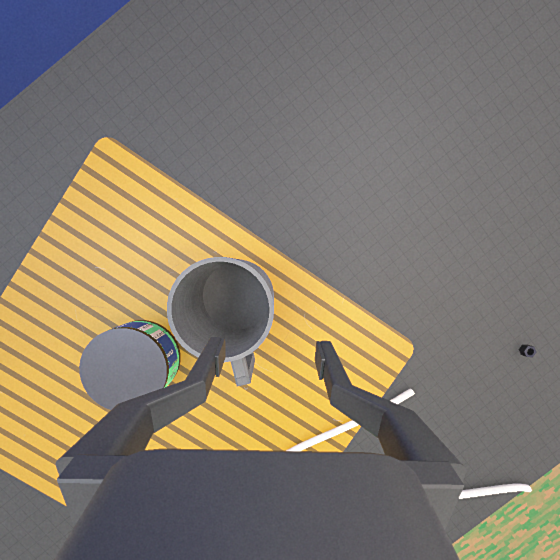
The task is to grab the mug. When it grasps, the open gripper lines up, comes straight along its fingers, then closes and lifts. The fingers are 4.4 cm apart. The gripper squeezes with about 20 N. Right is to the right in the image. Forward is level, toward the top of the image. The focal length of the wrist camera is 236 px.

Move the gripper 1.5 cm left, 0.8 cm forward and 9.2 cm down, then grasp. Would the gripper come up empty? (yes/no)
no

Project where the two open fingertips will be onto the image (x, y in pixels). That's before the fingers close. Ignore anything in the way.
[229, 301] and [279, 303]

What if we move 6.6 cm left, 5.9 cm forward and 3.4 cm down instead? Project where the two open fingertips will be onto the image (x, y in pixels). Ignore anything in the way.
[127, 234] and [199, 237]

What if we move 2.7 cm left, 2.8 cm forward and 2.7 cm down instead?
[188, 285] and [263, 288]

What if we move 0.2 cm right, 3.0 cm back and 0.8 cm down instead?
[233, 397] and [315, 399]

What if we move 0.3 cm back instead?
[225, 352] and [315, 355]

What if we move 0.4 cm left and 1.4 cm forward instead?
[217, 319] and [307, 323]

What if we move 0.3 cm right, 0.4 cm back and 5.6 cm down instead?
[245, 326] and [305, 328]

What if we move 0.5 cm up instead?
[223, 351] and [317, 354]

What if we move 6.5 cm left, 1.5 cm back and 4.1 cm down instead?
[139, 349] and [207, 351]
